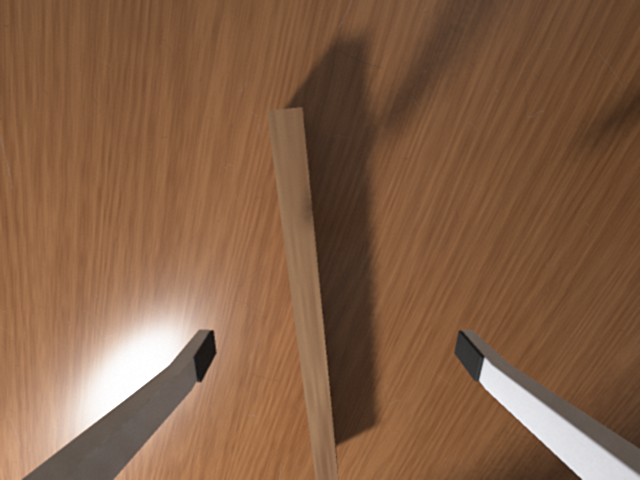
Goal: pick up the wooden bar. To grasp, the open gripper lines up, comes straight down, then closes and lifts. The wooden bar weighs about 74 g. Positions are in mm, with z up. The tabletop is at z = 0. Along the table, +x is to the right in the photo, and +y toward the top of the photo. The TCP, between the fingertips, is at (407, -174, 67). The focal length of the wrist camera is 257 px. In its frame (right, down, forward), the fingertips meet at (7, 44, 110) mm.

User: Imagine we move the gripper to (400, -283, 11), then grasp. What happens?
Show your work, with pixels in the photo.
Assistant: Open fingertips: (250, 414) and (385, 414)
Their height above the table: 11 mm
Way in: clear.
The fingers overlap it by 18 mm from their tips.
Width at the pads: 17 mm
Once gripped, the pads press on it about 5° from head-on.
Weight: about 74 g
Center of mass: (311, 328), 79 mm horizontally from the middle of where it's gripped
The pads can hold that.
Answer: It's held firmly, and lifts cleanly.
